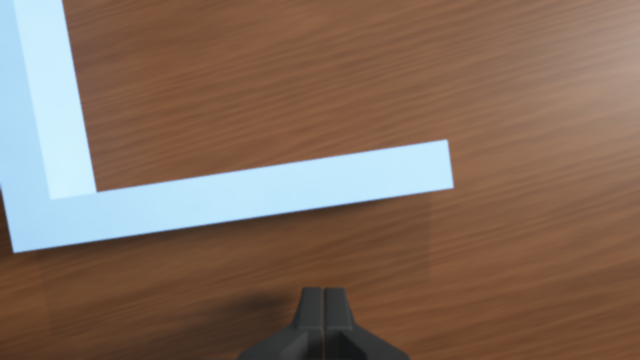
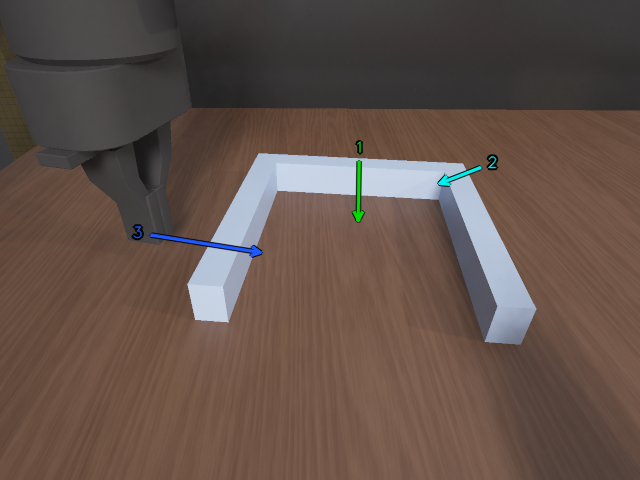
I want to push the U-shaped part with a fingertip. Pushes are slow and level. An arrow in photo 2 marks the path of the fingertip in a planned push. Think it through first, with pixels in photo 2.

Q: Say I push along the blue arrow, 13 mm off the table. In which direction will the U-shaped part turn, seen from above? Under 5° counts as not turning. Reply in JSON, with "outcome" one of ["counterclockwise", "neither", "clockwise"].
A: Center of mass: (357, 209)
Path: (151, 235) to (260, 252)
Looking along the push, its line passes 67 mm right of the center of mass.
Pushing on the right turns it counterclockwise.
Answer: {"outcome": "counterclockwise"}
